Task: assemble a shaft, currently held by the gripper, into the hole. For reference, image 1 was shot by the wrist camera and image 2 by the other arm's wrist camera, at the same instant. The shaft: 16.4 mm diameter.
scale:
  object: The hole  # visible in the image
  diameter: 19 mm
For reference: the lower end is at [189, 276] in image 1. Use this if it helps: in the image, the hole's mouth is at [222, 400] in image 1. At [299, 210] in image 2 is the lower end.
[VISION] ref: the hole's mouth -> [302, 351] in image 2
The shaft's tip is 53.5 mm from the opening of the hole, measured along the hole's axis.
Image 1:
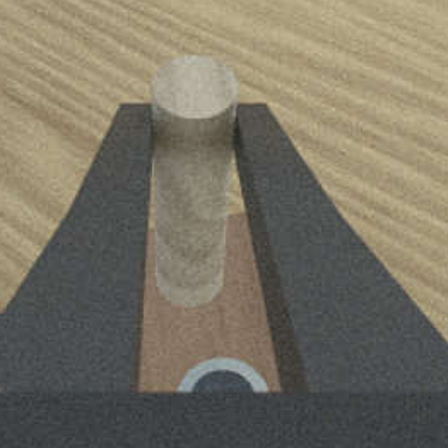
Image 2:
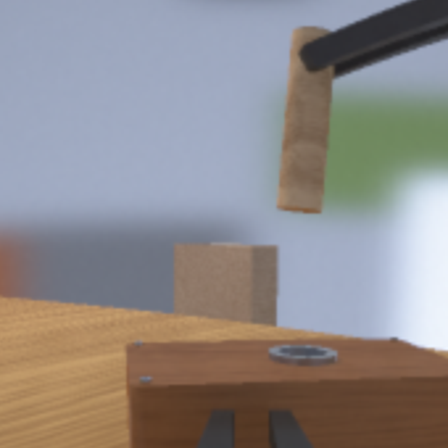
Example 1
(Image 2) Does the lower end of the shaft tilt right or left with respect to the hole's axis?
left
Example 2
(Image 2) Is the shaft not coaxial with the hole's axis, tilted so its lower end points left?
yes
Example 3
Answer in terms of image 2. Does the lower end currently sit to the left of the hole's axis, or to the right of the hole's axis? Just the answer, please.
left
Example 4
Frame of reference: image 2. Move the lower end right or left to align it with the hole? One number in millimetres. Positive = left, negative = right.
-3.0
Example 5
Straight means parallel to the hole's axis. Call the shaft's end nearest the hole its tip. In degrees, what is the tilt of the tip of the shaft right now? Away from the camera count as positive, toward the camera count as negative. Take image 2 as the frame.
-3°
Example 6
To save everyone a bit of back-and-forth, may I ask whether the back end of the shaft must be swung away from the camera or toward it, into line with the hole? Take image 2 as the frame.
Toward
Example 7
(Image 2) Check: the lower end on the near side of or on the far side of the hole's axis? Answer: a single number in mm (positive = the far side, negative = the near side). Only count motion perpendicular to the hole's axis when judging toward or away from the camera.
-8.1
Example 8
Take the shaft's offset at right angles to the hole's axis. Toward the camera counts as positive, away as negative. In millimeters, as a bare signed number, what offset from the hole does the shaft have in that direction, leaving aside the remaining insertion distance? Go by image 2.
8.1
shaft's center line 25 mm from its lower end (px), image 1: [190, 218]
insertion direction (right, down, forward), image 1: [0.05, 0.74, 0.67]
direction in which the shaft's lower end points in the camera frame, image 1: [0.00, 0.68, 0.73]
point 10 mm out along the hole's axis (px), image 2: [303, 325]
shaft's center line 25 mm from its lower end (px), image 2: [305, 143]
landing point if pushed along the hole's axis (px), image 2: [294, 355]
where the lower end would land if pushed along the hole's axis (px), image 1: [195, 387]
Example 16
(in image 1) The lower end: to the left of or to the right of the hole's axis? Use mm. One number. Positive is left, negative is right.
+7.6
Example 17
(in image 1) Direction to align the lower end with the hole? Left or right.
right
